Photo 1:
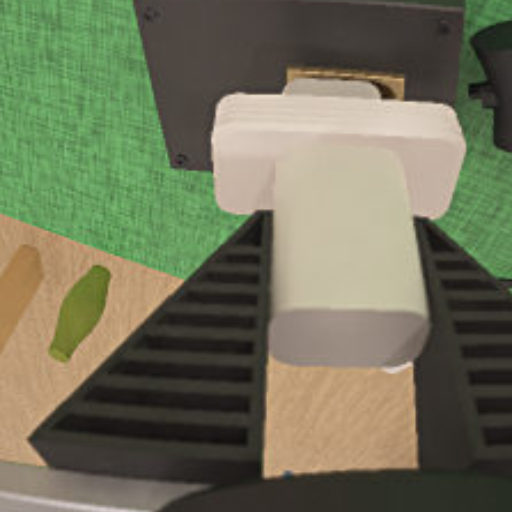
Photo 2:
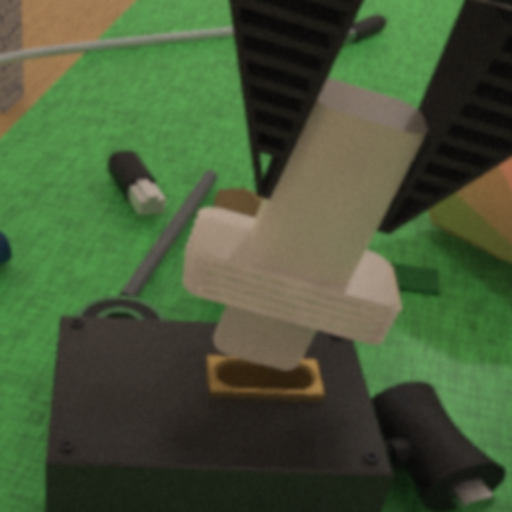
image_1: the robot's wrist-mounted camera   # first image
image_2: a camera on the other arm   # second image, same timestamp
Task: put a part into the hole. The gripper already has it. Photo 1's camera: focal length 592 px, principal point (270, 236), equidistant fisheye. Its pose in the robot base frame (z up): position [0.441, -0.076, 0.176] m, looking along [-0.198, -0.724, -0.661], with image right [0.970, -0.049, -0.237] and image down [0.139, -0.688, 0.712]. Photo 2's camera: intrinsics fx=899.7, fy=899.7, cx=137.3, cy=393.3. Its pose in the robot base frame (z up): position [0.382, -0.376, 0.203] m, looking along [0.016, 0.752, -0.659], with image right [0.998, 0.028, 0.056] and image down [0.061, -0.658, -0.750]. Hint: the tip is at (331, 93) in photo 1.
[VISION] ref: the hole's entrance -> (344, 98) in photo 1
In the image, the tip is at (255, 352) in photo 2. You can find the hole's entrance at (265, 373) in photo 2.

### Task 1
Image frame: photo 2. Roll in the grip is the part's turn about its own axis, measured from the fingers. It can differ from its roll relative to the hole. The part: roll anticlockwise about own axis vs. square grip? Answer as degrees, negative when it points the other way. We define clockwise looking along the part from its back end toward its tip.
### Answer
0
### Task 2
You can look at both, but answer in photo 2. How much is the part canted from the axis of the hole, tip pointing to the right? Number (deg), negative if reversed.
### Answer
-12
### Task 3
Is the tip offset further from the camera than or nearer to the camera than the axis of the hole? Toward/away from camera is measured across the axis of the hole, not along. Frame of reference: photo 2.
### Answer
further
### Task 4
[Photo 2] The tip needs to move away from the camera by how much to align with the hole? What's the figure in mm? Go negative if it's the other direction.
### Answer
-3
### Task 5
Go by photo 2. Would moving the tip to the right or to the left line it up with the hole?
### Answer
right
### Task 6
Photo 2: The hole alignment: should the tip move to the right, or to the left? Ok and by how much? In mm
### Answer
right, 4 mm
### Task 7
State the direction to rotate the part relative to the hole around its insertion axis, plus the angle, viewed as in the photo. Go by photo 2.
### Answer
counterclockwise, 6°
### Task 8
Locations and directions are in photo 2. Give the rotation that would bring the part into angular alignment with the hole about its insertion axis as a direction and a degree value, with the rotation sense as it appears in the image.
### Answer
anticlockwise 6 deg
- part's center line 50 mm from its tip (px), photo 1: (341, 223)
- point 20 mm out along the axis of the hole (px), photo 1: (333, 140)
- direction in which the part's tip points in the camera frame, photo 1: [0.03, -0.73, 0.68]
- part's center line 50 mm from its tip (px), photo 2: (320, 209)
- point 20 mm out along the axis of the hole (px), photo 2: (275, 319)
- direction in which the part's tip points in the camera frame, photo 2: [-0.26, 0.72, 0.65]
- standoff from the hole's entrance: 4 mm
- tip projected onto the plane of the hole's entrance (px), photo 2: (253, 364)
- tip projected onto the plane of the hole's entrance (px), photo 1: (333, 85)
